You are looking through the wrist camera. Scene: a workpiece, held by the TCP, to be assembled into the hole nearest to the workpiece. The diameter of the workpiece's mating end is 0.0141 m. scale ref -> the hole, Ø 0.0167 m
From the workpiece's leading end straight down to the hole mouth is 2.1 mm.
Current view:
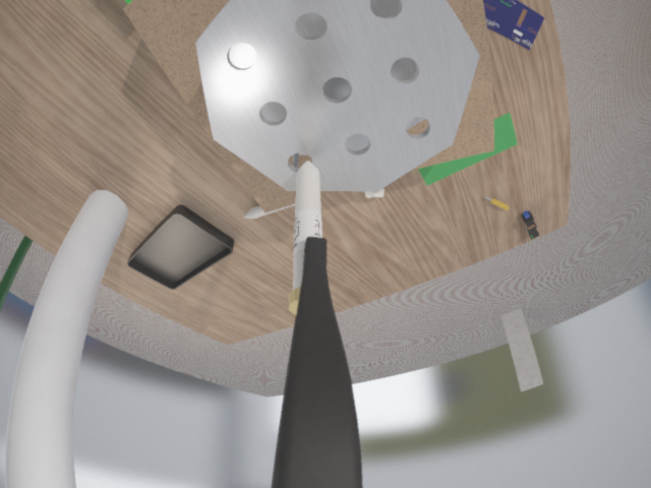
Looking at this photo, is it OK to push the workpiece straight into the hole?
No. Shift the workpiece 5.4 mm left and 1.8 mm to the far side. Then guide it straight in.
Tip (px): (308, 163)
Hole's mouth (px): (300, 163)
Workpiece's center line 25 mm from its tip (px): (308, 186)
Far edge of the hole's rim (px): (299, 172)
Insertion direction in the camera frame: [-0.04, -0.79, 0.61]
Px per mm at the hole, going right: 1.5
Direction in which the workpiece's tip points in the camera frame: [-0.06, -0.78, 0.62]
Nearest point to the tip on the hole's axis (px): (299, 164)
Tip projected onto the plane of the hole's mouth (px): (308, 161)
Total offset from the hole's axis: 5.7 mm
